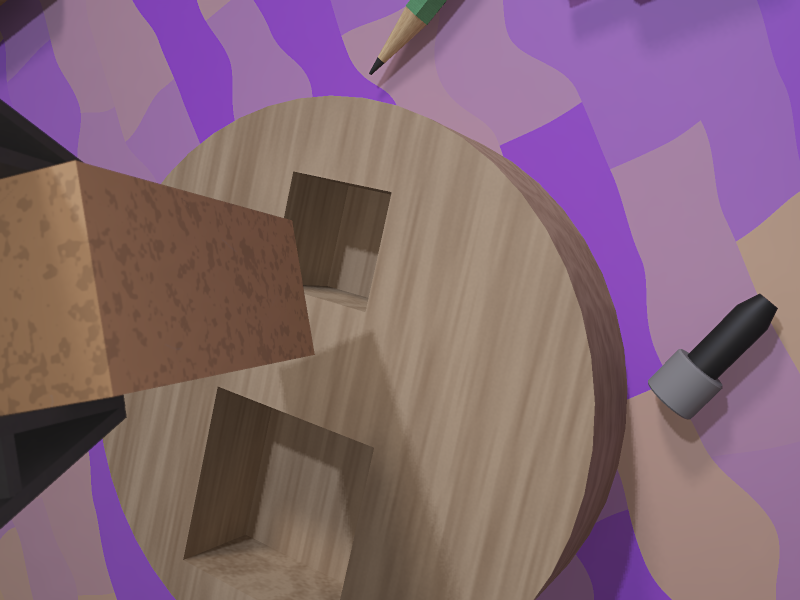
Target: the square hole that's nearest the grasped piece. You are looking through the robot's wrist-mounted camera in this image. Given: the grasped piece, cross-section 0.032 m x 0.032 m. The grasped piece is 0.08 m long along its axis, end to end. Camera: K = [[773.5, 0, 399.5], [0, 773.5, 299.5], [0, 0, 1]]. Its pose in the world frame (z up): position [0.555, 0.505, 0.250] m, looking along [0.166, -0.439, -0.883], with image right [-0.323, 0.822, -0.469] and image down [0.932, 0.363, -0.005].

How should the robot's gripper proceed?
Tilt the grasped piece's rear end 15° away from the camera, pivoting on its tip. Twist it 24° clockwise, as seen from its rear end. Shift the grasped piece 17.1 mm up in the image and 3.5 mm away from the camera. Then slide it straight in.
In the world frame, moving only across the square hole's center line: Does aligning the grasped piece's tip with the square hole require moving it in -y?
yes
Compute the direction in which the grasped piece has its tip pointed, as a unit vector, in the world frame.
[0.09, -0.24, -0.97]
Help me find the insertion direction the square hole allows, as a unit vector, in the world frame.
[0.00, 0.00, -1.00]
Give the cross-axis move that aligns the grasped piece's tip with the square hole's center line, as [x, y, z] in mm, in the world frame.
[-15.4, -8.3, 0.0]
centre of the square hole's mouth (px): [328, 239]
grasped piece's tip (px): [240, 299]
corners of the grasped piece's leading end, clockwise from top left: [170, 246], [292, 220], [314, 354], [191, 376]
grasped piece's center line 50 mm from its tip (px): [119, 299]
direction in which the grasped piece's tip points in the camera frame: [0.23, 0.00, 0.97]
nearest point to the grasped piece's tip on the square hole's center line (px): [234, 227]
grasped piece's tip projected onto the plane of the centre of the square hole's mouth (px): [334, 300]
